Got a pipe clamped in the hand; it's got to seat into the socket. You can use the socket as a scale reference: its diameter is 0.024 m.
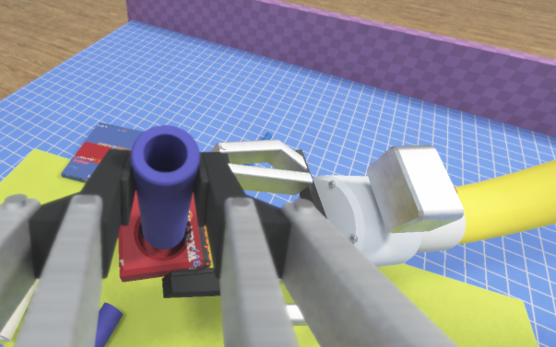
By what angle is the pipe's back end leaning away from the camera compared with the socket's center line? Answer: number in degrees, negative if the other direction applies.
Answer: 0
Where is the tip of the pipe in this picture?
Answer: (164, 227)
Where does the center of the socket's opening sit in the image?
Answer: (162, 231)
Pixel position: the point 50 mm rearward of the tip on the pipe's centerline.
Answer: (164, 185)
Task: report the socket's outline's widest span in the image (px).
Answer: 50 px
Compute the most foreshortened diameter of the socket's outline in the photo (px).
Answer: 48 px
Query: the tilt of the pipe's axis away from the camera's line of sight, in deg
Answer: 17°
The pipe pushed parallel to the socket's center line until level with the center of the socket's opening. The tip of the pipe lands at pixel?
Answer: (164, 228)
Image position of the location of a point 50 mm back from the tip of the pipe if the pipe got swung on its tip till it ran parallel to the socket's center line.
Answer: (165, 184)
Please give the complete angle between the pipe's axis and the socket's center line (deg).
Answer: 0°
